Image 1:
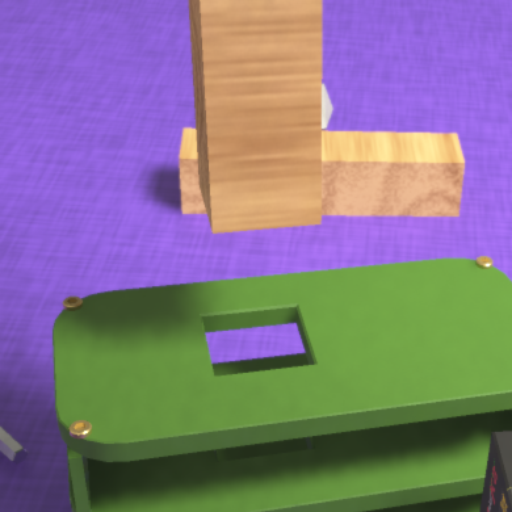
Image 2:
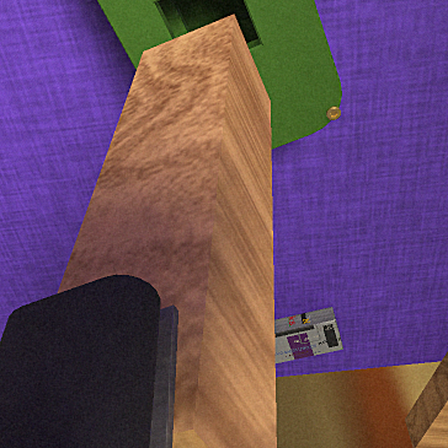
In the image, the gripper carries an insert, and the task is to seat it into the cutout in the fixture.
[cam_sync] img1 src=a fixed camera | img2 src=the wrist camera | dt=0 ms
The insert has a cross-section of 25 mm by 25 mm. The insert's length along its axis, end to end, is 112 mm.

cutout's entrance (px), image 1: (257, 338)
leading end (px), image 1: (258, 204)
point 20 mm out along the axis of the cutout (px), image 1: (256, 274)
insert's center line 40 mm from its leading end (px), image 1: (254, 40)
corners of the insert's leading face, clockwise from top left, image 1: (199, 186), (300, 178), (321, 224), (212, 233)
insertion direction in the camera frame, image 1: [-0.07, 0.80, 0.59]
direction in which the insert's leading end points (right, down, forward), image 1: [-0.05, 0.85, 0.53]
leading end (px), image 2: (208, 77)
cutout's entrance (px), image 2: (209, 24)
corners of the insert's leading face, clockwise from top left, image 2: (143, 51), (234, 13), (270, 101), (186, 131)
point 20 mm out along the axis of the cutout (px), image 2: (209, 49)
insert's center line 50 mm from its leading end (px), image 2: (191, 192)
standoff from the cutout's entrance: 40.3 mm
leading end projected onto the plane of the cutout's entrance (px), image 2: (208, 22)
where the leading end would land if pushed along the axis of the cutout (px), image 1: (260, 338)

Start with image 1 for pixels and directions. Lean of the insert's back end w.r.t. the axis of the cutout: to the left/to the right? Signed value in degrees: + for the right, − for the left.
-1

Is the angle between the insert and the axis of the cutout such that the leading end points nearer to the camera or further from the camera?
nearer

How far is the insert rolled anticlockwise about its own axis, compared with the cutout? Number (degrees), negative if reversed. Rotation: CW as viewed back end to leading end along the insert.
0

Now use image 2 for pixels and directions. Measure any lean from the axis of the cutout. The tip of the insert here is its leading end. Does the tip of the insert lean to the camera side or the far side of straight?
It leans to the camera side, by 2°.

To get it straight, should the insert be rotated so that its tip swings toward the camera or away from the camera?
Away from the camera

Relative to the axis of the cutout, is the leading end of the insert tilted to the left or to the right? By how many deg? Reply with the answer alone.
right, 4 degrees

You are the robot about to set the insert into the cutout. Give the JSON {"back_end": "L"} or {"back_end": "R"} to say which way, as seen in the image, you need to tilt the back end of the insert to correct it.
{"back_end": "R"}
